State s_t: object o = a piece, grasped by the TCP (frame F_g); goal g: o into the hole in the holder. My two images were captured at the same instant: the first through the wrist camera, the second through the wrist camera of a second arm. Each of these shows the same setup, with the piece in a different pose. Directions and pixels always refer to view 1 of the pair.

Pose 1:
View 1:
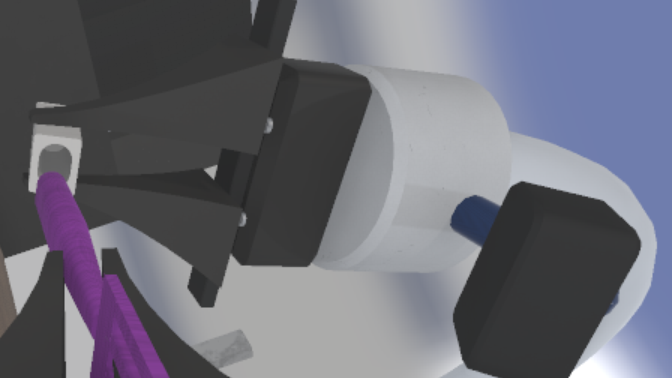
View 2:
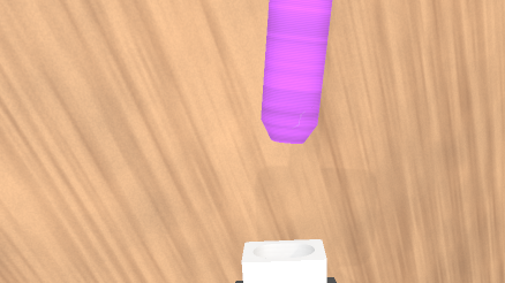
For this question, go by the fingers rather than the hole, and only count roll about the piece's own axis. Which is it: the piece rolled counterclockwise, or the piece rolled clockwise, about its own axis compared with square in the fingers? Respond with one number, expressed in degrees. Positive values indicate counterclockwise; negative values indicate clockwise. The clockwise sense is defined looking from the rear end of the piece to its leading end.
-10
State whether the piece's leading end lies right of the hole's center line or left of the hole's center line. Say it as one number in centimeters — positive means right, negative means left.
-0.17
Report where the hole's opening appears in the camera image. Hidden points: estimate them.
(54, 166)

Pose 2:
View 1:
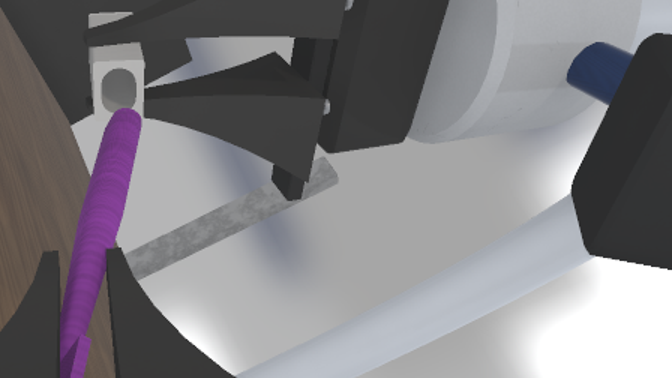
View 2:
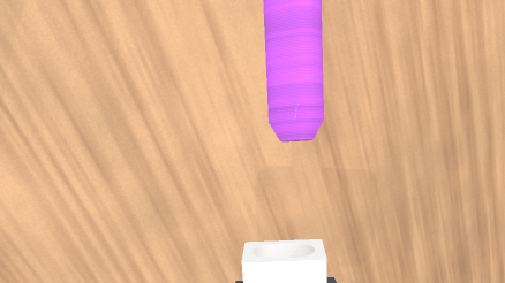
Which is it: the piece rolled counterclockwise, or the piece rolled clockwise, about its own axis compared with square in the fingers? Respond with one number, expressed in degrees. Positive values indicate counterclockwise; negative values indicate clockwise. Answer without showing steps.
-27
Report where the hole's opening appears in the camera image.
(118, 91)
